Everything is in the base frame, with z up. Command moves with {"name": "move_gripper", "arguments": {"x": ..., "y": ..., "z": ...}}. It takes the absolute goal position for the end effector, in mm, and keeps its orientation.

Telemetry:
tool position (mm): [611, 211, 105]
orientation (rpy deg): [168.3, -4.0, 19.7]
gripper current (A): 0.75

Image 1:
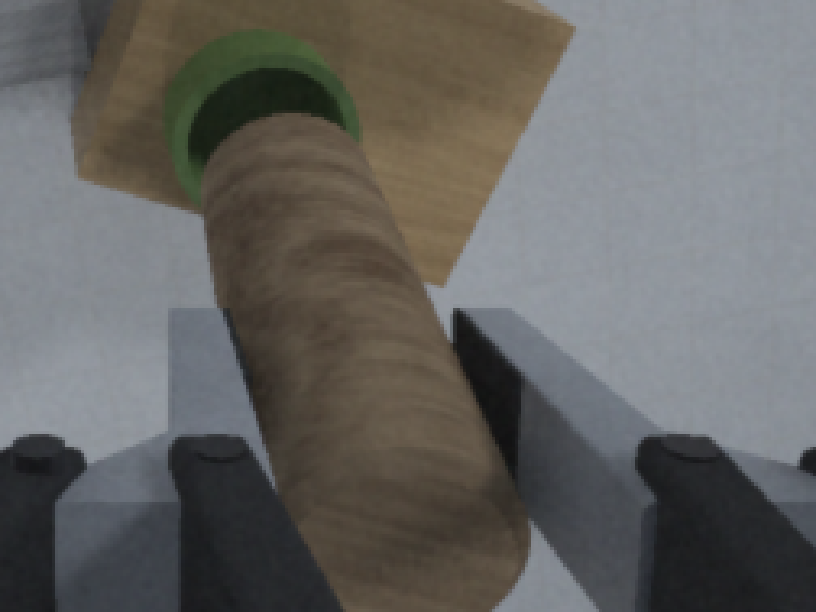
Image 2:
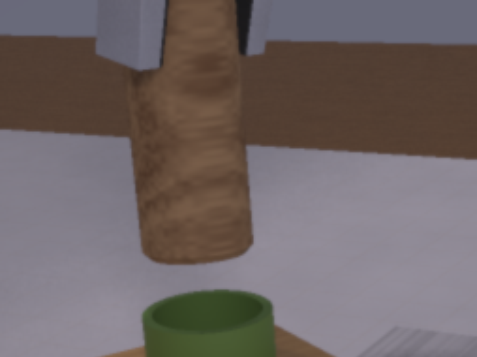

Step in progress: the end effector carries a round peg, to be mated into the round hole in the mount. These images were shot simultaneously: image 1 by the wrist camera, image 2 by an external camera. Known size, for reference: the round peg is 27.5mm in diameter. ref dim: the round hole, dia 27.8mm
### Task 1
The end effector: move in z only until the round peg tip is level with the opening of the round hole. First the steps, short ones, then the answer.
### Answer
Now at [611, 211, 105]
Move by [0, 0, -14]
x: 611 + 0 = 611
y: 211 + 0 = 211
z: 105 - 14 = 91
Answer: {"name": "move_gripper", "arguments": {"x": 611, "y": 211, "z": 91}}
